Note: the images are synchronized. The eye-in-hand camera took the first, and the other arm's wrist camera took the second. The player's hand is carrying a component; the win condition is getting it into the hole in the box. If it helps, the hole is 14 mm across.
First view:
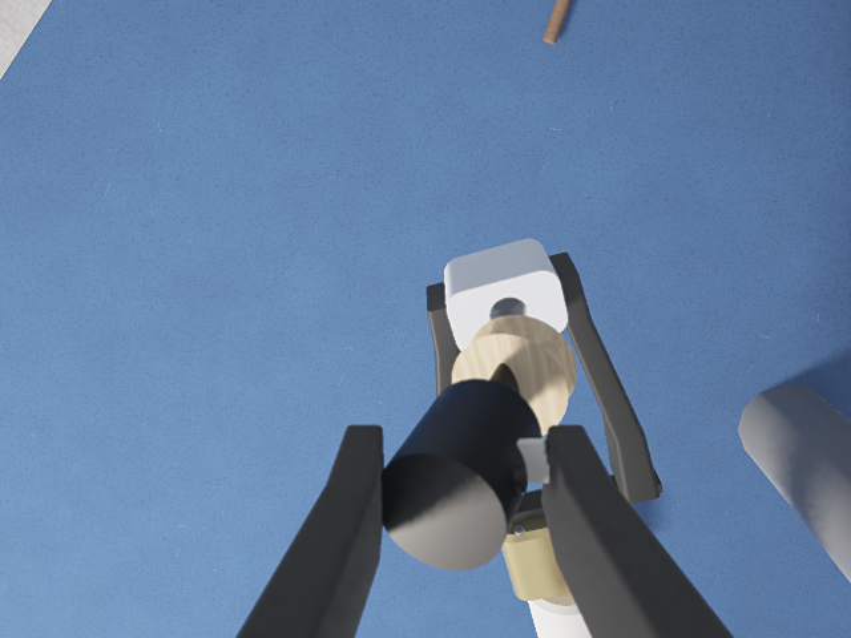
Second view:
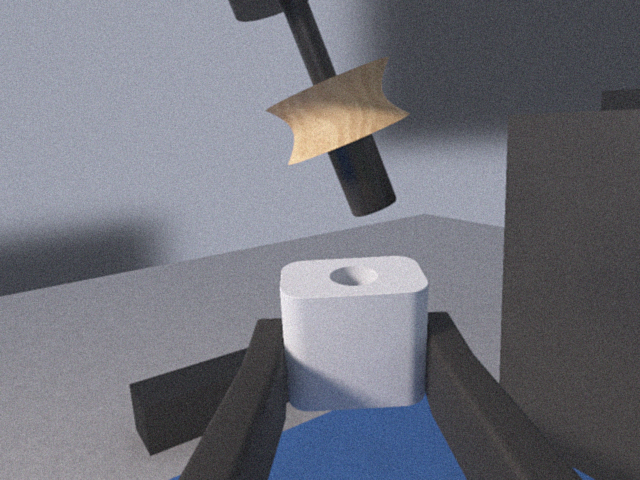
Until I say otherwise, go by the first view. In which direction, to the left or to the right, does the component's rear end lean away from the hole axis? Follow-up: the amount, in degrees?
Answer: Left, 20 degrees
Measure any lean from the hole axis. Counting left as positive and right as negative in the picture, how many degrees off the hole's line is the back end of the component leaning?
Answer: 20°
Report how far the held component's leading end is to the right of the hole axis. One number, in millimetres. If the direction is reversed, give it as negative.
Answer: 6
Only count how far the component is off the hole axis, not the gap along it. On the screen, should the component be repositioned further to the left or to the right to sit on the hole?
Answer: It should be repositioned further to the left.
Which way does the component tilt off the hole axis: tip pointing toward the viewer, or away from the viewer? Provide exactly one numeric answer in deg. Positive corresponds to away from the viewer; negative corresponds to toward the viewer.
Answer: 8
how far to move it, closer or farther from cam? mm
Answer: closer, 2 mm
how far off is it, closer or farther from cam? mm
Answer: farther, 2 mm
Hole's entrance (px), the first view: [509, 315]
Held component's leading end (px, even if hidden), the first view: [535, 341]
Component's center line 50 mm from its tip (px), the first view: [493, 415]
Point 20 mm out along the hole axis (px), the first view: [515, 339]
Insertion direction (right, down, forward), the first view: [0.00, -0.41, 0.91]
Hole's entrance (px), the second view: [353, 275]
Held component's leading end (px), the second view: [375, 207]
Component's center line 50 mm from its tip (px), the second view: [303, 25]
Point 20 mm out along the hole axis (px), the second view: [352, 208]
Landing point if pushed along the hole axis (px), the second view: [375, 277]
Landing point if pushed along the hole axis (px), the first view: [526, 315]
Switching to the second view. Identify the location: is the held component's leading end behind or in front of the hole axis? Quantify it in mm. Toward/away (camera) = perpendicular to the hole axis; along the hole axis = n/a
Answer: In front, 1 mm
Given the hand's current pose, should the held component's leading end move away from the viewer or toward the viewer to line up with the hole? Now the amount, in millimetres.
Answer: Away, 1 mm
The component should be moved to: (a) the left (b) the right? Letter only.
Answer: a
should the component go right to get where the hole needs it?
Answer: no
